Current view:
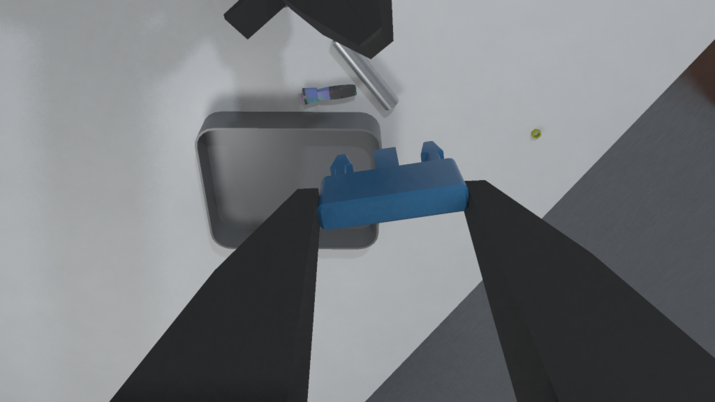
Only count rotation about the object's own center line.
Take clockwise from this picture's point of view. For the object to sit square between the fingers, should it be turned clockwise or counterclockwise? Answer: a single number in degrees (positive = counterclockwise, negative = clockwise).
-6
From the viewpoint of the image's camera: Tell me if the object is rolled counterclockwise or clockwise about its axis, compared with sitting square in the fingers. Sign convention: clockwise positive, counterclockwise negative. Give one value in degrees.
-6
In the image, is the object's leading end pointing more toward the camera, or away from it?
Away
